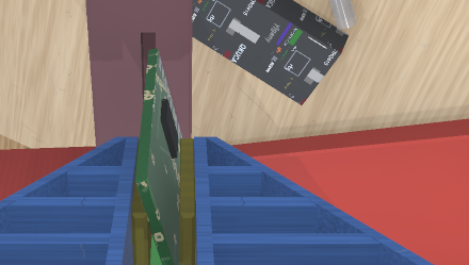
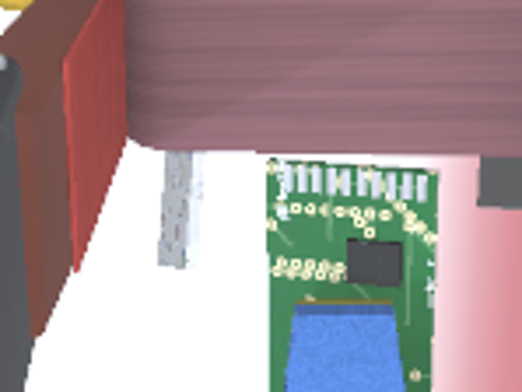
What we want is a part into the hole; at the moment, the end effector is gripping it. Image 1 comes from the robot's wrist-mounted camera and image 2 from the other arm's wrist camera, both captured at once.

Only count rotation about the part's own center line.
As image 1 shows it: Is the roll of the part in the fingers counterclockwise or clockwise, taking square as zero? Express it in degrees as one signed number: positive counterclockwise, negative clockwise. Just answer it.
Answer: +13
